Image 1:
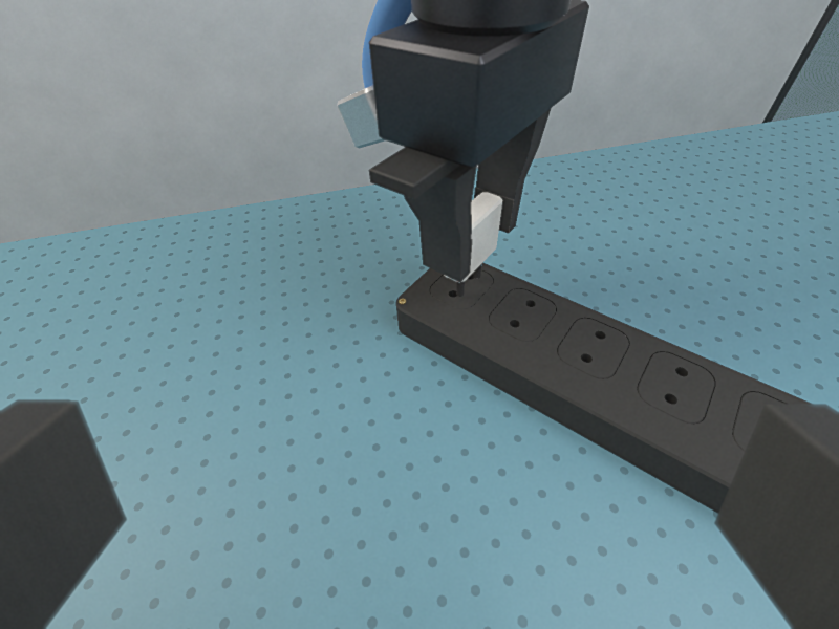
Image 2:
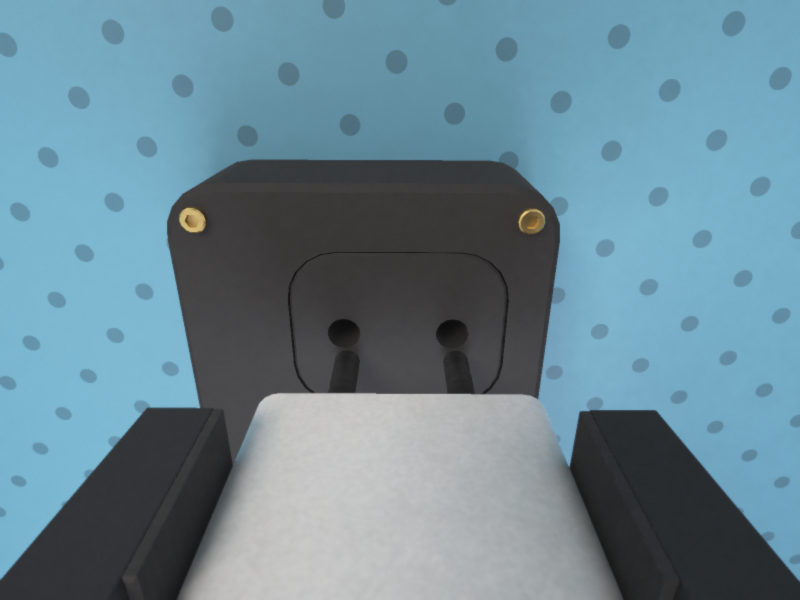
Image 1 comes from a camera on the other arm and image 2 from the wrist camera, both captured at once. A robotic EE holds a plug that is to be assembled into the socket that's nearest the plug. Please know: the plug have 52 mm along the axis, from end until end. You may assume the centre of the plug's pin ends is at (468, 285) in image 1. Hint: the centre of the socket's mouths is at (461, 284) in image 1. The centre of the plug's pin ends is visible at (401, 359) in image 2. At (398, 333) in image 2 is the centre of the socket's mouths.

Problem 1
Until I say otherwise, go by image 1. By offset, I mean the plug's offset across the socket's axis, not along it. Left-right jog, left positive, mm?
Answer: 4.1 mm
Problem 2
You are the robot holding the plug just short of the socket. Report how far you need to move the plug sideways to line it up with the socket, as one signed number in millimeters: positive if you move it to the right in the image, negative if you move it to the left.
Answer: -4.1 mm
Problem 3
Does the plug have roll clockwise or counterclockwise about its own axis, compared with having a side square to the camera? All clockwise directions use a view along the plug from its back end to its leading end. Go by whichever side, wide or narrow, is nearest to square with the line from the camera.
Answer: Clockwise
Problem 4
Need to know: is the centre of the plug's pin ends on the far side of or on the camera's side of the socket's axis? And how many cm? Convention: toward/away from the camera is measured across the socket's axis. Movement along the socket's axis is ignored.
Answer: Camera's side, 0.17 cm
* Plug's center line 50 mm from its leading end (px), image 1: (474, 214)
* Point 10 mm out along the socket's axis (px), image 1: (462, 272)
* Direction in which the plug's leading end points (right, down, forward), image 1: [0.03, 0.68, 0.73]
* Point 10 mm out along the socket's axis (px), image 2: (397, 363)
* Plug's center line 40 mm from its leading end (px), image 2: (400, 555)
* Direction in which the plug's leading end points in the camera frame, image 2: [0.01, -0.42, 0.91]
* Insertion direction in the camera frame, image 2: [0.01, -0.42, 0.91]
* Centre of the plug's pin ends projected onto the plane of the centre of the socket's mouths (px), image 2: (401, 355)
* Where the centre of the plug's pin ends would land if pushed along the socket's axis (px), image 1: (468, 287)
